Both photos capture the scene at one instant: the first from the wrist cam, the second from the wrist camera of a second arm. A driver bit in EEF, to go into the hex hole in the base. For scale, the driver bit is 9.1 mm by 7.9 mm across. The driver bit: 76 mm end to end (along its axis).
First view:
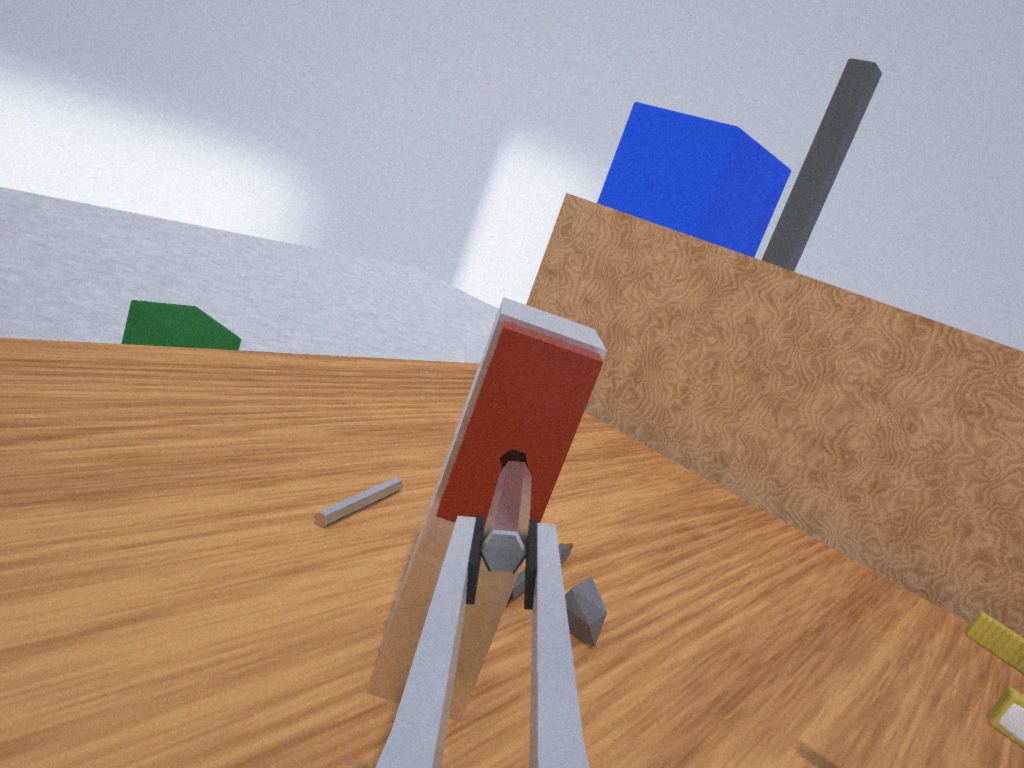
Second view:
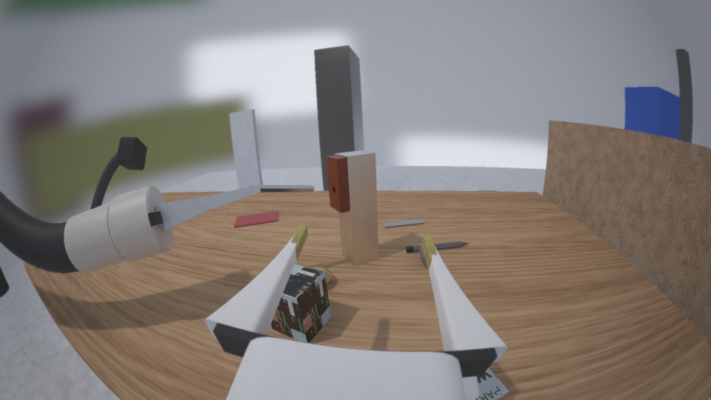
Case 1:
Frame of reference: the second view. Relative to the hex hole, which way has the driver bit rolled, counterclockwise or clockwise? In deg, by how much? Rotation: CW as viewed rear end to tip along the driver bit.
15° counterclockwise

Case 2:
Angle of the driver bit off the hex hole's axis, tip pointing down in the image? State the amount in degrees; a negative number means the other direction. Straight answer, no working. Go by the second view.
+11

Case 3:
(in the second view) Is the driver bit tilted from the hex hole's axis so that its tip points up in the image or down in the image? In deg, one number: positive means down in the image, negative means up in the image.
+11

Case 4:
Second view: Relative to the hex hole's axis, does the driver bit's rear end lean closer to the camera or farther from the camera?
farther

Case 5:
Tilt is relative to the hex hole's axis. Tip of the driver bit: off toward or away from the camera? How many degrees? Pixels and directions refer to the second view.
Toward, 2°

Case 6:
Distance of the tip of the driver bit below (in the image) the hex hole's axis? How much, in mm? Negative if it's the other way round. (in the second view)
-6

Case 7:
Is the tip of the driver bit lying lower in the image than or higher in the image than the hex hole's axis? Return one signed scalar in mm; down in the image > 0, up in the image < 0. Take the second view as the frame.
-6
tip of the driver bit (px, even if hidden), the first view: [515, 474]
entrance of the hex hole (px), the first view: [513, 462]
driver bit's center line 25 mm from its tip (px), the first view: [512, 493]
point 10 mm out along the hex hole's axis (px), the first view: [513, 474]
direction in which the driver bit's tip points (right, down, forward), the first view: [0.04, -0.06, 1.00]
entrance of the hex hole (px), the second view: [334, 190]
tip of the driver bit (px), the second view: [313, 188]
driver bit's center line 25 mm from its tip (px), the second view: [292, 188]
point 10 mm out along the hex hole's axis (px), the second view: [326, 191]
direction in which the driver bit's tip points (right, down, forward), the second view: [0.91, -0.01, 0.41]
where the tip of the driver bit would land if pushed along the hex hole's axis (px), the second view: [333, 185]
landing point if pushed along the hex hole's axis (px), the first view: [516, 444]

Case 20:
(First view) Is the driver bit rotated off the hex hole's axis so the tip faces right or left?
right

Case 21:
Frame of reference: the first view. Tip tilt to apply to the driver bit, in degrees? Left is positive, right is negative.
+2°
